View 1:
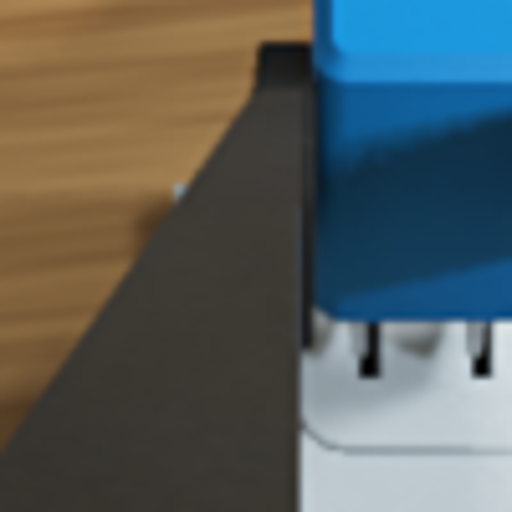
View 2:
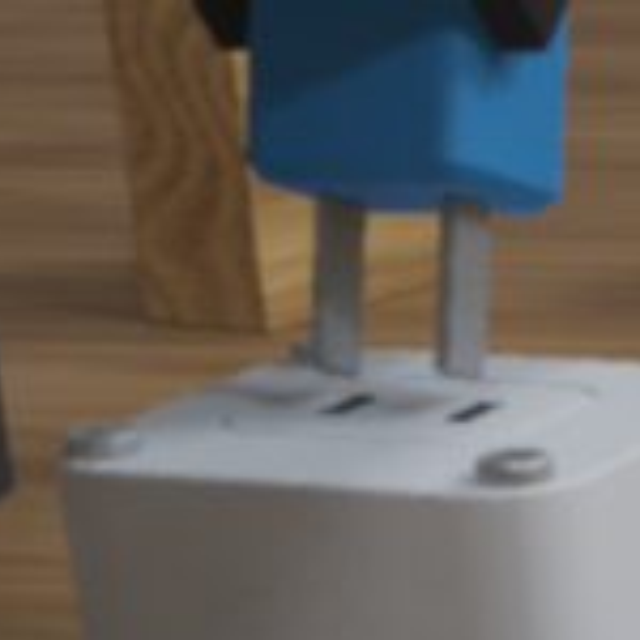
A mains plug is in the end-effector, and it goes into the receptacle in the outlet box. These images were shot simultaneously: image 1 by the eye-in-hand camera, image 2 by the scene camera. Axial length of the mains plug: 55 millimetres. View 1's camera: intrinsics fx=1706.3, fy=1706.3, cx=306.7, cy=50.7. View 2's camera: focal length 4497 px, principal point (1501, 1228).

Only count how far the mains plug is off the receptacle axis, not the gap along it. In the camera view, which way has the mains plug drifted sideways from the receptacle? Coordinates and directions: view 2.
To the left
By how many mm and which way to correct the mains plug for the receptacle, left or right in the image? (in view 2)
0.9 mm right
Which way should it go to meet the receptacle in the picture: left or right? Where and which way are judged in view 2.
Right
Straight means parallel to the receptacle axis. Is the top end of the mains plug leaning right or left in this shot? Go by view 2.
Right.
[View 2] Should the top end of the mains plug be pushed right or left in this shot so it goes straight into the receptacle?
Left.
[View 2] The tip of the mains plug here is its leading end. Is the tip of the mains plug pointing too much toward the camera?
Yes
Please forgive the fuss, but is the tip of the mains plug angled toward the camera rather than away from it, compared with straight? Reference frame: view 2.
Yes
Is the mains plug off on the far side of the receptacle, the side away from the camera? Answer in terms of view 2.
Yes
